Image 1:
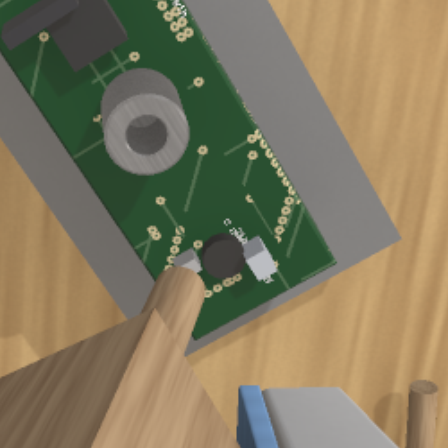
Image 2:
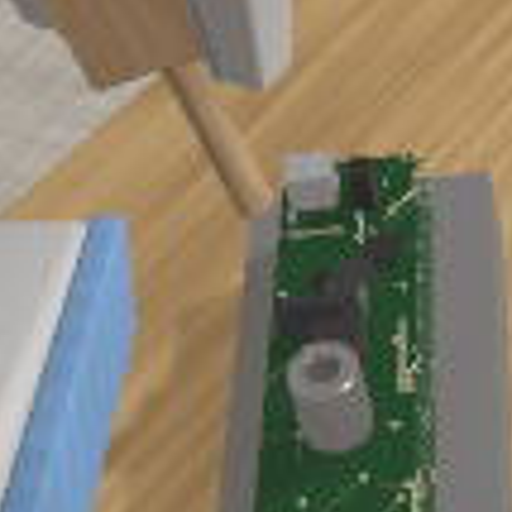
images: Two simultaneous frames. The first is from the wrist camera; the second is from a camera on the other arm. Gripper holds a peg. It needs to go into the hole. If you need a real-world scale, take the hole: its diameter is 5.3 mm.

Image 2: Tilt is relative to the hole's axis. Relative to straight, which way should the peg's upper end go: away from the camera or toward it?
Its upper end should go toward the camera.

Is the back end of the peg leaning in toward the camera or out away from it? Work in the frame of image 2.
away

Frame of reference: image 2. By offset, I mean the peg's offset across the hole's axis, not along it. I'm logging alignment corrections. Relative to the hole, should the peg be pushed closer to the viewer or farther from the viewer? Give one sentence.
It should be pushed farther from the viewer.

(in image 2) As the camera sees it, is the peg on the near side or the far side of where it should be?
the near side
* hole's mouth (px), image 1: (146, 136)
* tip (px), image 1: (180, 289)
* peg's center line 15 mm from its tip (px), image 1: (149, 361)
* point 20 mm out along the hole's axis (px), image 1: (159, 193)
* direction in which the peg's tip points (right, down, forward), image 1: [0.27, -0.38, 0.88]
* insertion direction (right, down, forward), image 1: [0.00, -0.41, 0.91]
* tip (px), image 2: (256, 206)
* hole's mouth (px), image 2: (322, 368)
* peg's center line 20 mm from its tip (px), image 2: (192, 85)
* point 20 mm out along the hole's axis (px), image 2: (293, 275)
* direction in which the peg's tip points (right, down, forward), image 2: [0.37, 0.82, 0.43]
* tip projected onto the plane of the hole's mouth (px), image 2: (313, 387)
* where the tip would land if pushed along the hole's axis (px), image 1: (152, 161)
